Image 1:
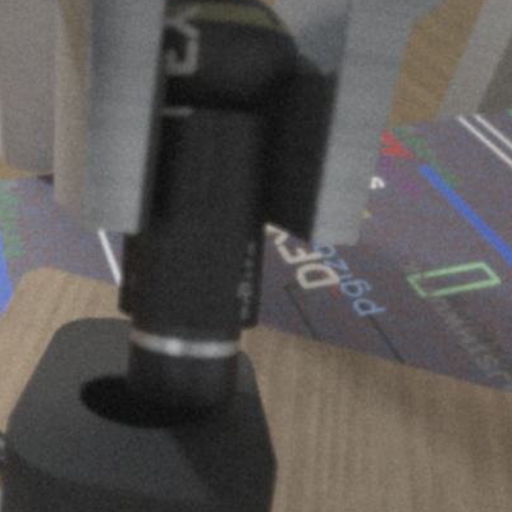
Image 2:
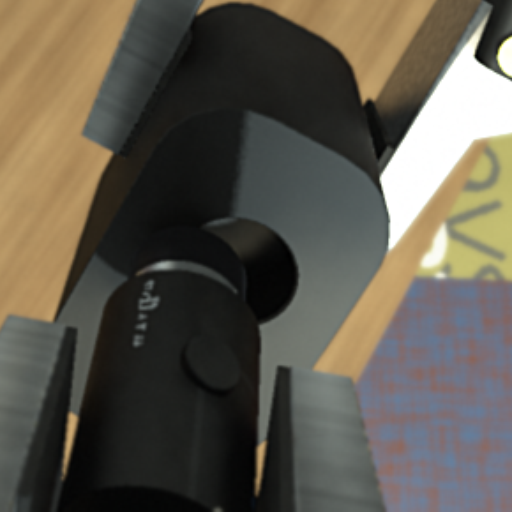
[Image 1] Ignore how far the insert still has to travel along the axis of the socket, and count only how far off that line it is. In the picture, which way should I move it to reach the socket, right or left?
left
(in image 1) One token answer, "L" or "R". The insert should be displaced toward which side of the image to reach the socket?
L
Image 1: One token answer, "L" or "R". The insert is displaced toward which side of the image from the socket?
R
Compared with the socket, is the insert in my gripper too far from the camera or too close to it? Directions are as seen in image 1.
It's too far from the camera.
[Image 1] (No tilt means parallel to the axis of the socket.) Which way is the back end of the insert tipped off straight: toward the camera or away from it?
The back end is tipped away from the camera.
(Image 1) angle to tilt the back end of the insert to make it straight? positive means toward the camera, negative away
+8°
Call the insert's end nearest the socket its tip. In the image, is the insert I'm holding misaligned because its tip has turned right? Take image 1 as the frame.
Yes
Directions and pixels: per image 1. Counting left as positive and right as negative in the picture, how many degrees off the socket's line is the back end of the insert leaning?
3°
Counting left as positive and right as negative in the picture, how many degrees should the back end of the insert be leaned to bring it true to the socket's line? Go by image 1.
-3°
